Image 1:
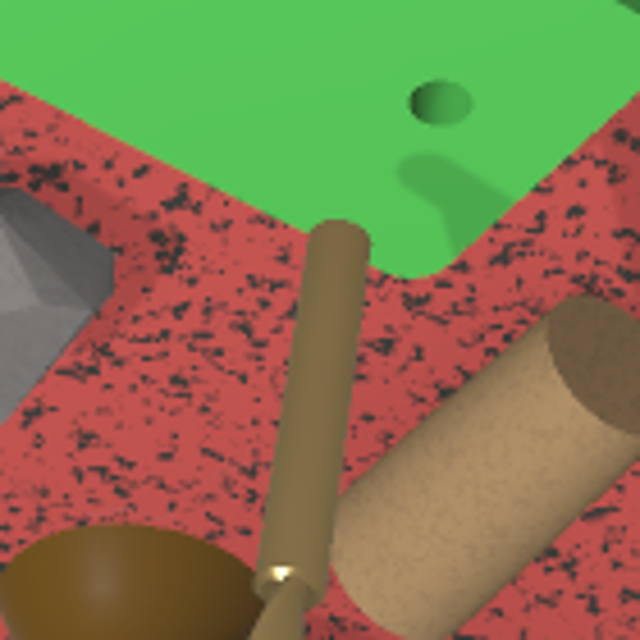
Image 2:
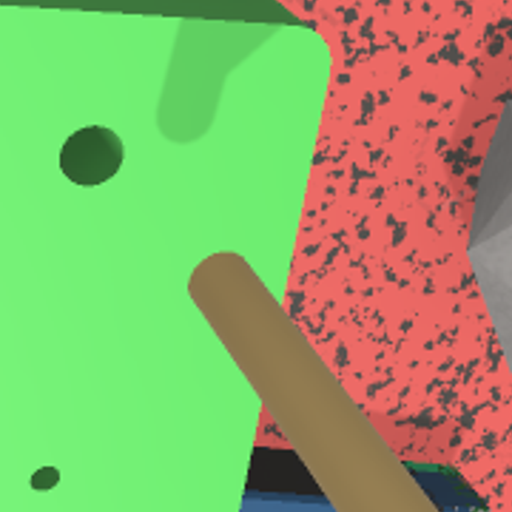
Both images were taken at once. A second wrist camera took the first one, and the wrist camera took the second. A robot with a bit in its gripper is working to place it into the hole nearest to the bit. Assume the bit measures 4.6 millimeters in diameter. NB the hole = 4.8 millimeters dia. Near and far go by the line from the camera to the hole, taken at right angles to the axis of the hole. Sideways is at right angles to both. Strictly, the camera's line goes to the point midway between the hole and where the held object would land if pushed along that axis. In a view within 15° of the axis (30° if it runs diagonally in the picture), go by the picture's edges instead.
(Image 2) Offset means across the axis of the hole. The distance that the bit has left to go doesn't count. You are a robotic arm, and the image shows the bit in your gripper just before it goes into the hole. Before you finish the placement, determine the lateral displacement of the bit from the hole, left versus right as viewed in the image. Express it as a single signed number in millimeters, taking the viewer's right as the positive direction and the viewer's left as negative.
+2.2 mm

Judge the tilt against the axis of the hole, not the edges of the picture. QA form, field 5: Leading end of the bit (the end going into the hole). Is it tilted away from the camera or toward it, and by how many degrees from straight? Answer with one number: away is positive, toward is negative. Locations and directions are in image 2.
-4.0°

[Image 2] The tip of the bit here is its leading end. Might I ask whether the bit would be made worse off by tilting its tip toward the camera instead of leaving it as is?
Yes

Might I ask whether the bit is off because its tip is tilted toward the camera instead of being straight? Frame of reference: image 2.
Yes

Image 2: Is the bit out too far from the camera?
Yes

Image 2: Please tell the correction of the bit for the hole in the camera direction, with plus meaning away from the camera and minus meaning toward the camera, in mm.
-7.4 mm
